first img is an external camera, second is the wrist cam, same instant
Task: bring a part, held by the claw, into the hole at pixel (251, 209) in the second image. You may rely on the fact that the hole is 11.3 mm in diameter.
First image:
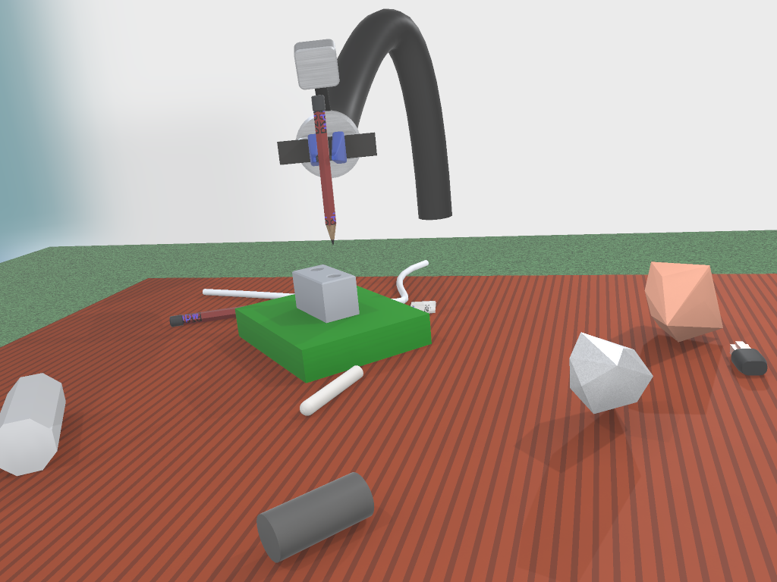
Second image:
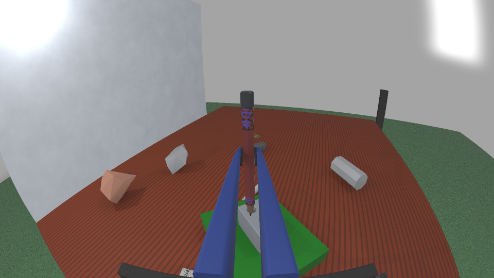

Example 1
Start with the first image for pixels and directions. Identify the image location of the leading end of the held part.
(333, 244)
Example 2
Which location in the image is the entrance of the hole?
(333, 275)
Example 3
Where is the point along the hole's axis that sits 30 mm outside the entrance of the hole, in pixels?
(330, 240)
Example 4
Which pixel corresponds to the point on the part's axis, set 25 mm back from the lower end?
(330, 215)
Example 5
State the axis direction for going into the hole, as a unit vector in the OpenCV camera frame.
[0.09, 0.96, 0.28]
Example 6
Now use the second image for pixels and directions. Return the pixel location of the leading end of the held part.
(250, 215)
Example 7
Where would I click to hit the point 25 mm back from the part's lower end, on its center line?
(250, 197)
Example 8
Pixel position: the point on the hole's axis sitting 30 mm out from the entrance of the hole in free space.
(251, 190)
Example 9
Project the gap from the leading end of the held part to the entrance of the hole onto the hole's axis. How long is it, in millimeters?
20 mm
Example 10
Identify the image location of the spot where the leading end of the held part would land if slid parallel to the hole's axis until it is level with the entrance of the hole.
(250, 227)
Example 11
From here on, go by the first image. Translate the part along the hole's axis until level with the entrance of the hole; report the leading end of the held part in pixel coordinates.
(335, 266)
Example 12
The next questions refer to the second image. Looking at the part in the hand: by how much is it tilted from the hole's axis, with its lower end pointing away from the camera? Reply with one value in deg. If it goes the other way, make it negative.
-1
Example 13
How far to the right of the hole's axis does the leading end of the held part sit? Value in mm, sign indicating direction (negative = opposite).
-1
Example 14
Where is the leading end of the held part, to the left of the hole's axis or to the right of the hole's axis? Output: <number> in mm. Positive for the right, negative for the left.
-1
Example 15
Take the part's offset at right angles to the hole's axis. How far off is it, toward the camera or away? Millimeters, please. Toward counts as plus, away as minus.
+30 mm
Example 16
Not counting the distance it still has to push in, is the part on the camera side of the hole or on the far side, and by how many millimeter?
On the camera side, 30 mm.
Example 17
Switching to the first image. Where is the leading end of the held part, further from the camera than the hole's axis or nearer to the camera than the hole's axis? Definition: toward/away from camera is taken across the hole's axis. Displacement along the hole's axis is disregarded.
Further
